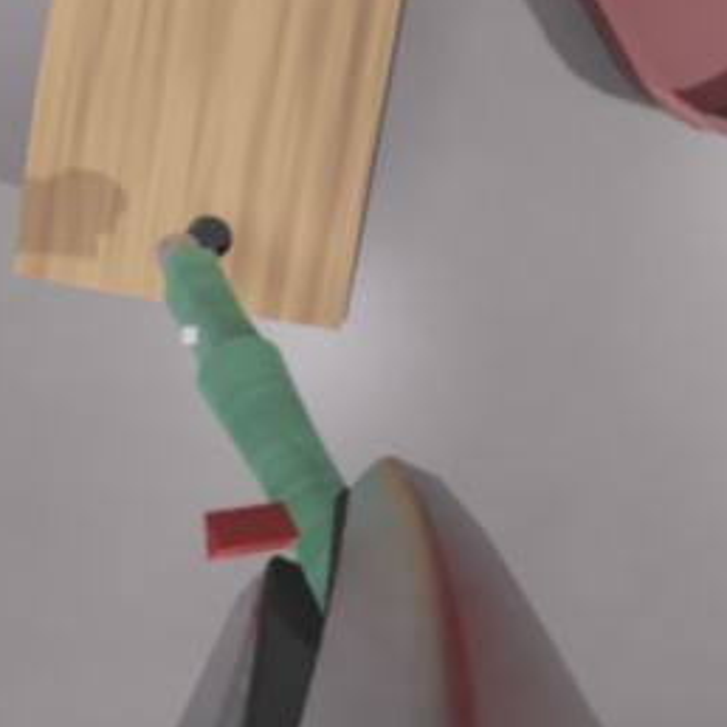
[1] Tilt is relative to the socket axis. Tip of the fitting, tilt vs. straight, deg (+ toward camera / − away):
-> 13°
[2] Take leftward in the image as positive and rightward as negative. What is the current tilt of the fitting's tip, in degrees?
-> 25°
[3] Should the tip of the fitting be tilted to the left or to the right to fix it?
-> The tip should be tilted to the right.
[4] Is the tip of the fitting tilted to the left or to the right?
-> The tip is tilted to the left.
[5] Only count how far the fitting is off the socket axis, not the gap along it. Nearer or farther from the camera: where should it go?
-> farther
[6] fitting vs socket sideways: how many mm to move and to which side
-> 3 mm, right
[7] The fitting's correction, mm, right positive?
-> 3 mm
